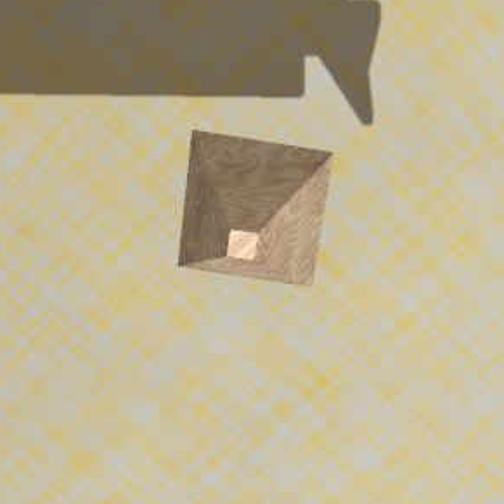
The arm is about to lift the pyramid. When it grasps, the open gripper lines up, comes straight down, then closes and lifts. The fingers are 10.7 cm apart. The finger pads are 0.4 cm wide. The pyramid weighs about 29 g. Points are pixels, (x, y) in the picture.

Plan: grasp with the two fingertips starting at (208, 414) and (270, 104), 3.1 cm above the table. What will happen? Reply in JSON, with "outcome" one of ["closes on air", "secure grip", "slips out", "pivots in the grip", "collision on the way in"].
{"outcome": "secure grip"}
